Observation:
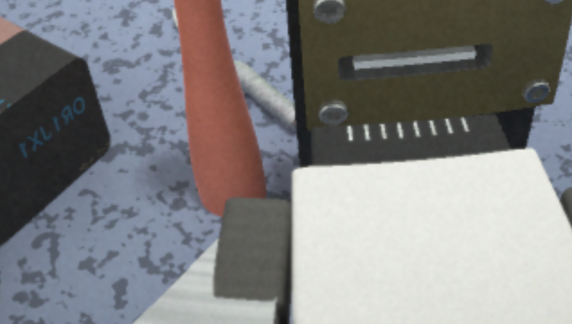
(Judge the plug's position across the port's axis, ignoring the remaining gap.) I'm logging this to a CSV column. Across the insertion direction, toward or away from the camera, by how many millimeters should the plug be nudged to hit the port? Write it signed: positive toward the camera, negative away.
-4.1
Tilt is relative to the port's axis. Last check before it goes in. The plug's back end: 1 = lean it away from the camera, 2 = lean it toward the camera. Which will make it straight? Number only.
1
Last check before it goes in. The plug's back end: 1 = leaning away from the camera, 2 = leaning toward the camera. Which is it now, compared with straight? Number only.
2
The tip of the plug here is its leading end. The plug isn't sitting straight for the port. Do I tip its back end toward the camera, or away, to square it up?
Away
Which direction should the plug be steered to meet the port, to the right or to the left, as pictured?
It should be steered to the right.
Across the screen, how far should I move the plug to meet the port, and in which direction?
5.4 mm to the right
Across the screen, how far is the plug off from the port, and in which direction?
5.4 mm to the left
